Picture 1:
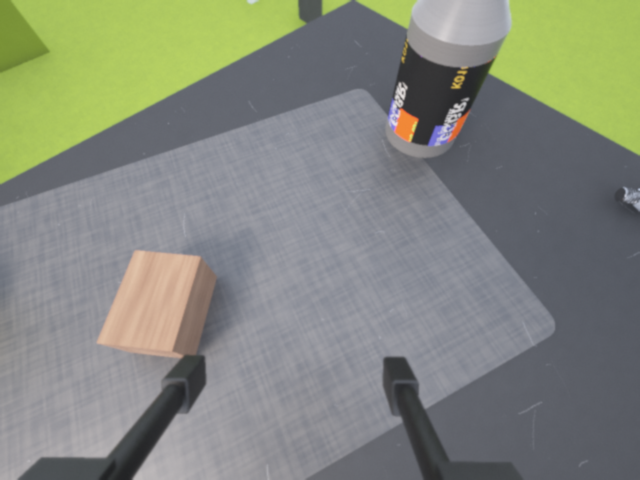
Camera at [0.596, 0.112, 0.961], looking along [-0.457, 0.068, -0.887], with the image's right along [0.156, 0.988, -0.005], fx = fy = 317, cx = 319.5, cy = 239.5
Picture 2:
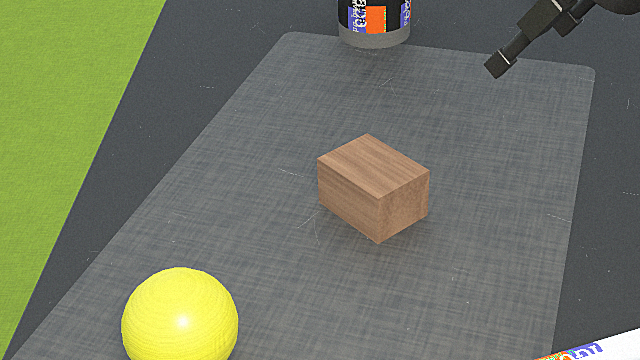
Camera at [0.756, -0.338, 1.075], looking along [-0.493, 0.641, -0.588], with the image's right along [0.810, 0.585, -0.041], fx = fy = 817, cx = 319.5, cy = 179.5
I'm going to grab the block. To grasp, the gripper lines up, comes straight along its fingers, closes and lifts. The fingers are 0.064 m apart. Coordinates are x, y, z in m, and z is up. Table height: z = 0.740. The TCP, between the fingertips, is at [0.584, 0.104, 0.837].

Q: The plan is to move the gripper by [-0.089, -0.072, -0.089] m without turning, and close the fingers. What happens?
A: It's held firmly, and lifts cleanly.

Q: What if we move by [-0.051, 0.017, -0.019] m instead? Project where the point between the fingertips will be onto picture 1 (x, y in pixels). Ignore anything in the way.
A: [318, 258]

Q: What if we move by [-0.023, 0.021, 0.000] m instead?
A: [339, 301]
